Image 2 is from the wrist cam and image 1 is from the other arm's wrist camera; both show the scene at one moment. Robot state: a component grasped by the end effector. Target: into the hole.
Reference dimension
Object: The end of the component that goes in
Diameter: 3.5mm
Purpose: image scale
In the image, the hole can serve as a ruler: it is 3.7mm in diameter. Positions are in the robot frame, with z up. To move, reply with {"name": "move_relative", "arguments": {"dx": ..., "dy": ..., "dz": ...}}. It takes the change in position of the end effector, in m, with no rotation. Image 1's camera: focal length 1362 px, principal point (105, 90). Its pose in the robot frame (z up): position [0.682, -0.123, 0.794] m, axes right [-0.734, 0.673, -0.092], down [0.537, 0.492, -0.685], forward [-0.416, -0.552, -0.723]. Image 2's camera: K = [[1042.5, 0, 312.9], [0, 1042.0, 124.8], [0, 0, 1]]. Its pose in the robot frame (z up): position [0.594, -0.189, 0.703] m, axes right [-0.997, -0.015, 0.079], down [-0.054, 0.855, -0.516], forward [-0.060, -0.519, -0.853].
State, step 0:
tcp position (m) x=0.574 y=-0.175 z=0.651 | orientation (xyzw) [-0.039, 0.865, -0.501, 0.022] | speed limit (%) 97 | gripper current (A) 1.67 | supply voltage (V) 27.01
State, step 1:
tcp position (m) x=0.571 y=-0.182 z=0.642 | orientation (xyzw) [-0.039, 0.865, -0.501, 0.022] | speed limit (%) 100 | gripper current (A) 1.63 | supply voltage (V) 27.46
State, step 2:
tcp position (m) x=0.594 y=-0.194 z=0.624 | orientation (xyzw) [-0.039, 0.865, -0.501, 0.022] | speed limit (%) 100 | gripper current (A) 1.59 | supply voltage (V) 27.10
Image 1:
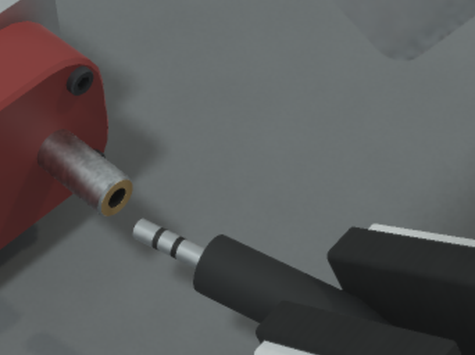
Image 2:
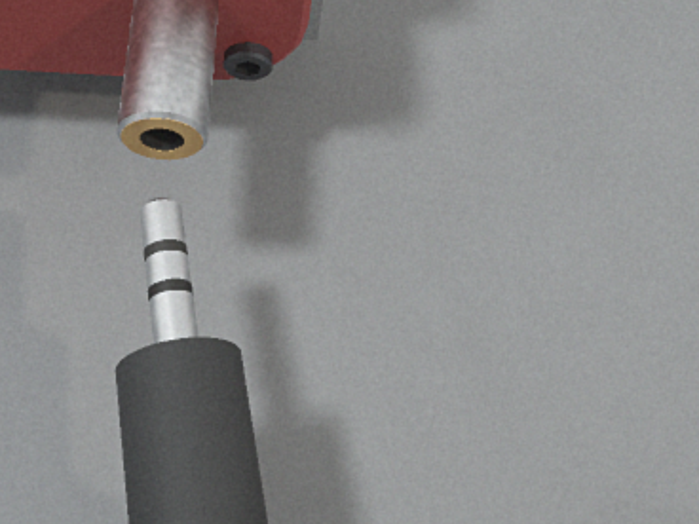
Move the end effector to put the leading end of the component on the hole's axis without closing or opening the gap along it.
{"name": "move_relative", "arguments": {"dx": 0.000, "dy": 0.000, "dz": 0.004}}
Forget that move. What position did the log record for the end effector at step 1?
x=0.571 y=-0.182 z=0.642
